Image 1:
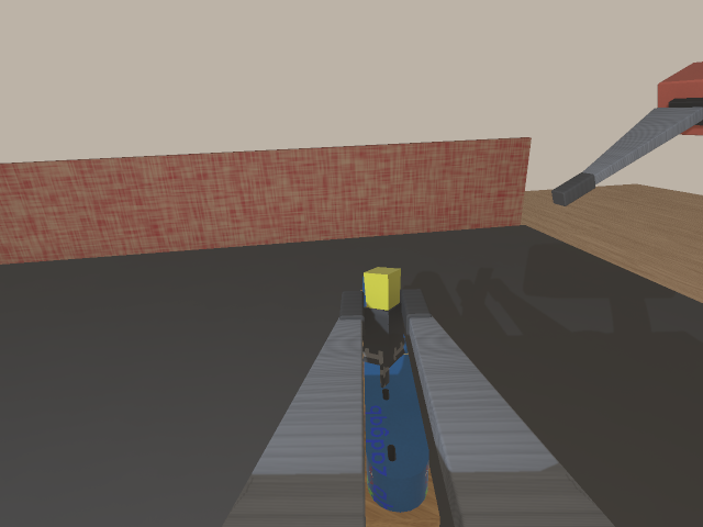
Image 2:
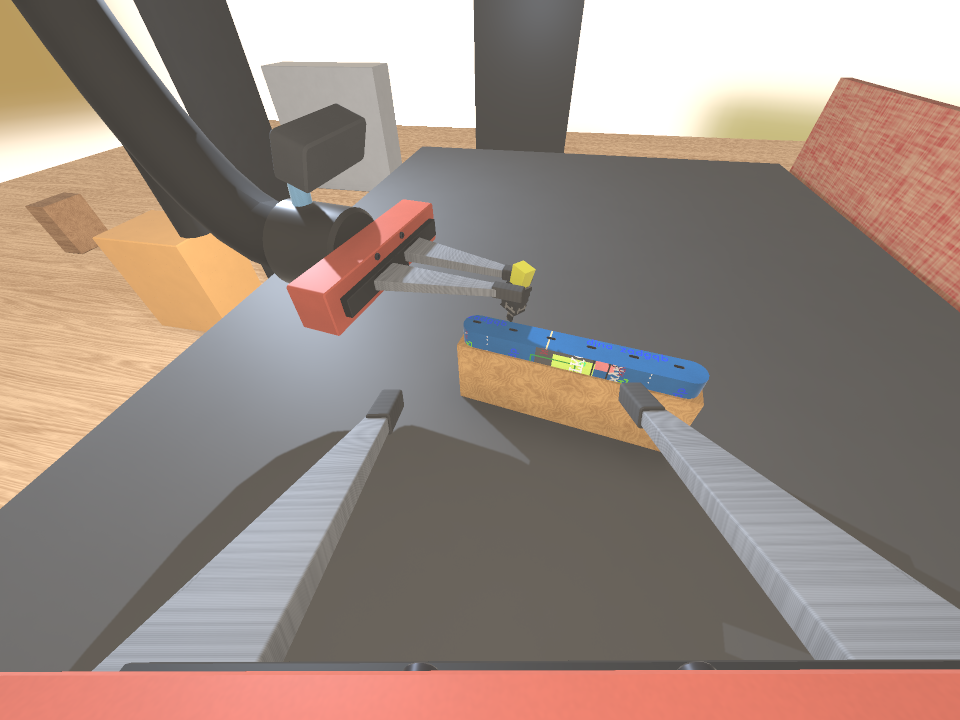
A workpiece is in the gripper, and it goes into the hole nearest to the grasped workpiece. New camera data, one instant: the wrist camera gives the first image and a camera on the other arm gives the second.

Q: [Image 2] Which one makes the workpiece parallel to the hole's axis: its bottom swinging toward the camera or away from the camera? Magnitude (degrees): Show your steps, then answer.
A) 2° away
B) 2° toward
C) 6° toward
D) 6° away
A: If it were straight, the workpiece would be seen about 52° from end-on
It's seen about 50° from end-on
Its upper end leans 52 - 50 = 2° toward the camera, so its bottom points away from the camera
Final answer: B
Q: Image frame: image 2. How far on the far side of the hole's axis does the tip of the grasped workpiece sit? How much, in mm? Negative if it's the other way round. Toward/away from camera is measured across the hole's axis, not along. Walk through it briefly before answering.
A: Image 2: bottom at x=509, y=319, hole at x=513, y=329
Image 1: bottom at x=384, y=384, hole at x=385, y=394
Let g be the gap along the axis, d the offset away from image 2's camera, and s the offset to the right in image 2
s ≈ -3.6 mm
In image 2 it looks 7.2 mm out along the axis: 0.77 g + 0.64 d + 0.01 s = 7.2
In image 1 it looks -0.3 mm across the axis (right is positive): -0.95 d - 0.31 s = -0.3
Solving: g = 8.2 mm, d = 1.5 mm
Final answer: 1.5
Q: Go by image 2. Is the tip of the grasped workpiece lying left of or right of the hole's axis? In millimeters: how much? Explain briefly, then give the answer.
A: Bottom at x=509, y=319, hole at x=513, y=329
Gap along the axis ≈ 8.1 mm
Pushed straight in, it lands at x=508, y=328
Its miss has a component of 4.8 px left
Scale that way ≈ 1.33 px/mm
Offset = 4.8 / 1.33 = 3.6 mm
Final answer: left, 3.6 mm
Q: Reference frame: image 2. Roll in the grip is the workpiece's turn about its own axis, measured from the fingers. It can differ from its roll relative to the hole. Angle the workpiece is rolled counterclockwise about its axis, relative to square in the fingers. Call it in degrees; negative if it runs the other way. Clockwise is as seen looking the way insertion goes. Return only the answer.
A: -29
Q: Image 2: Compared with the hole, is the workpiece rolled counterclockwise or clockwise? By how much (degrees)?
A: clockwise, 29°
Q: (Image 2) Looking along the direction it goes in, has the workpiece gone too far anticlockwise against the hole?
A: No
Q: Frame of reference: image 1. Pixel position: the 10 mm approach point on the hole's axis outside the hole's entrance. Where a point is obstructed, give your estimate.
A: x=385, y=374
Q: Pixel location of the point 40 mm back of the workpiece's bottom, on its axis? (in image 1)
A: x=382, y=286
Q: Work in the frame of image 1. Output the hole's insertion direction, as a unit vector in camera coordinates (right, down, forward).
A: [0.04, 0.93, 0.35]
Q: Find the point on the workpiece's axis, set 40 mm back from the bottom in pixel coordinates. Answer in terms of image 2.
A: x=522, y=274
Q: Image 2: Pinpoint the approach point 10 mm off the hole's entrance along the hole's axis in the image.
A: x=514, y=319
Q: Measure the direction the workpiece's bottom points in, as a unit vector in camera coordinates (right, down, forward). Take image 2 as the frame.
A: [-0.16, 0.66, 0.73]
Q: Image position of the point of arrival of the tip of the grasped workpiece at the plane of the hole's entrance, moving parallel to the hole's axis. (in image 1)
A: x=385, y=400
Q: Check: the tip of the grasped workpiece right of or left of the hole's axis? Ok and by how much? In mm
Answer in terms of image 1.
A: left, 0.3 mm
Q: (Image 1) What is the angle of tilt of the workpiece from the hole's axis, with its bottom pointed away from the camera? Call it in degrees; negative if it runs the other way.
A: -10
